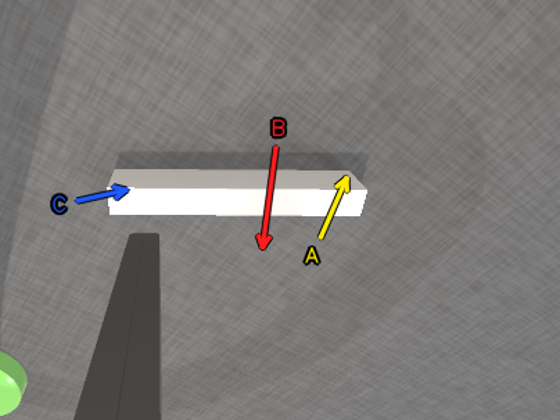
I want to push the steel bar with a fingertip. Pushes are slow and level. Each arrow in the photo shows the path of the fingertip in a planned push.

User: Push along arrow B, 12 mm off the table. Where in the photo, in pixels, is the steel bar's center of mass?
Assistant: [233, 191]

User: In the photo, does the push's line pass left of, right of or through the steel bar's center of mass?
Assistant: Right of it

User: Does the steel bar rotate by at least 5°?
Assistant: Yes.
